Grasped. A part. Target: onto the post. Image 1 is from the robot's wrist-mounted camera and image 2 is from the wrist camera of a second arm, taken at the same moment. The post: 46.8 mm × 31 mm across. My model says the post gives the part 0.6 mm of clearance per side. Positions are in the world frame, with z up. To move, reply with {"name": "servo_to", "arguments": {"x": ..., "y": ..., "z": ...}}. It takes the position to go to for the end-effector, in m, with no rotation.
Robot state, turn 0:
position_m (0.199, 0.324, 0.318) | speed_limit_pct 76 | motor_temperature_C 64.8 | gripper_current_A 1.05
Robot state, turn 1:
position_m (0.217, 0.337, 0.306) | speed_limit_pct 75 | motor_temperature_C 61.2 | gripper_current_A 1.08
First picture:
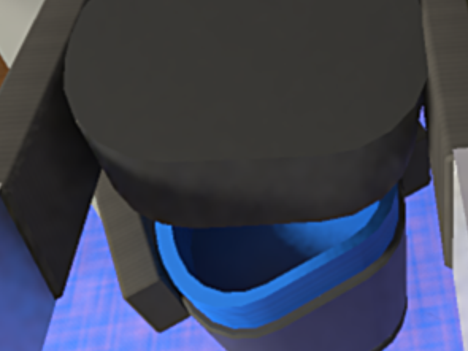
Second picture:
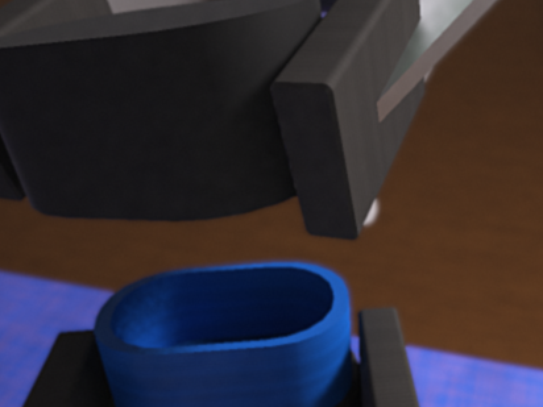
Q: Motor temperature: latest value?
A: 61.2 C
